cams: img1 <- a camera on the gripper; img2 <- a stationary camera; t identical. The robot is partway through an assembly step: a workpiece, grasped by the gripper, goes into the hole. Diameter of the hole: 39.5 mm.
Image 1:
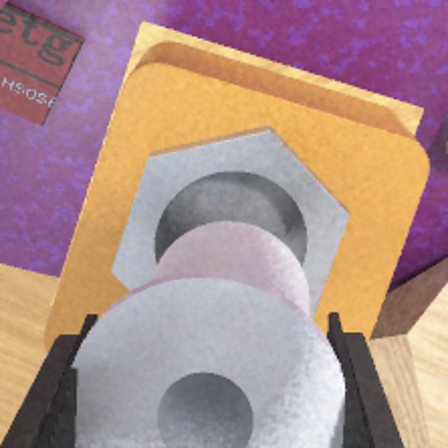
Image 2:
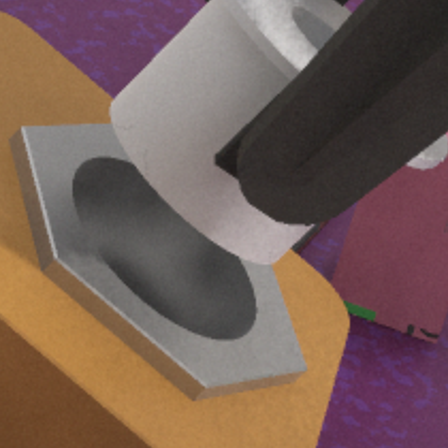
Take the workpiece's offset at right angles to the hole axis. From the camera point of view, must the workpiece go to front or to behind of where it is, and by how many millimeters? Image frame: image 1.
To front, 4.8 mm

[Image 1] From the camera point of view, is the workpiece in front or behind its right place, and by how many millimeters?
Behind, 4.8 mm

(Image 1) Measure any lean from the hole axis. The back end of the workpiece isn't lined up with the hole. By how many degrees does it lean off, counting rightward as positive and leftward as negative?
-6°

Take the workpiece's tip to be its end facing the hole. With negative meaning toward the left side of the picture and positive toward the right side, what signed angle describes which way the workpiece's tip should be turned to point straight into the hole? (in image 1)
-6°

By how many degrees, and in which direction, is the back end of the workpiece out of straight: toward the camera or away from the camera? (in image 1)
3°, toward the camera

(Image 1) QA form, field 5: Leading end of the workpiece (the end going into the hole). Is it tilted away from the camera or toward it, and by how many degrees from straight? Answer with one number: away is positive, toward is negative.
3°
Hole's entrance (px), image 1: [231, 244]
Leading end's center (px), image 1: [229, 300]
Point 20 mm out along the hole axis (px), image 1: [230, 298]
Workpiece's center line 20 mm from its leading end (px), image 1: [216, 365]
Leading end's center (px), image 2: [195, 178]
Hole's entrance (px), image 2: [165, 246]
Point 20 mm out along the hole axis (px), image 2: [241, 170]
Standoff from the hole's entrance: 14.1 mm
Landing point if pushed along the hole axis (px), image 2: [142, 231]
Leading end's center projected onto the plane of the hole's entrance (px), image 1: [230, 262]

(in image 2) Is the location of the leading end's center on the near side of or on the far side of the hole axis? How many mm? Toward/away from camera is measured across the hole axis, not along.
2.0 mm to the near side

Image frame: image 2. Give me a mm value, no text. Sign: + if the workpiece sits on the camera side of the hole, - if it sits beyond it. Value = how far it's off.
2.0
